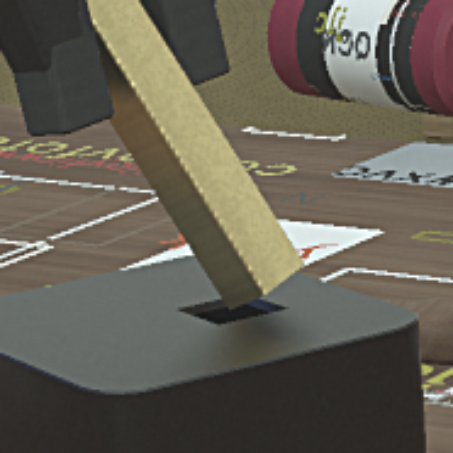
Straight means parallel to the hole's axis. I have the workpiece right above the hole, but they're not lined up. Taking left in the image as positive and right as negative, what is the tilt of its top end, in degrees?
28°
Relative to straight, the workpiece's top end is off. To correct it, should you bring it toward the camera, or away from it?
toward
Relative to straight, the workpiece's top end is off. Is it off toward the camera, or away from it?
away
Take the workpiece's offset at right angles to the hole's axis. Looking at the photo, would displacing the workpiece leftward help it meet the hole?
Yes
